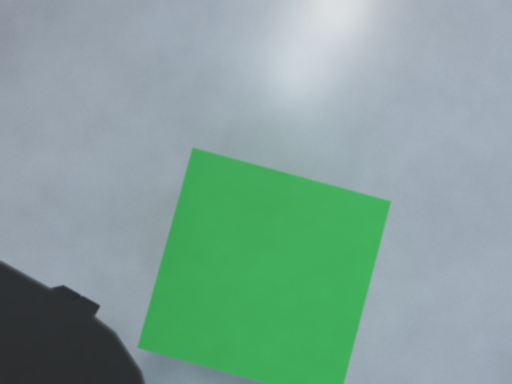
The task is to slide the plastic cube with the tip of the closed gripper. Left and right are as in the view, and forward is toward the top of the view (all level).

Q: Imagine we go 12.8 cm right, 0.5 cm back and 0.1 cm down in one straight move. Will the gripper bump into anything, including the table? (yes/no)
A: yes
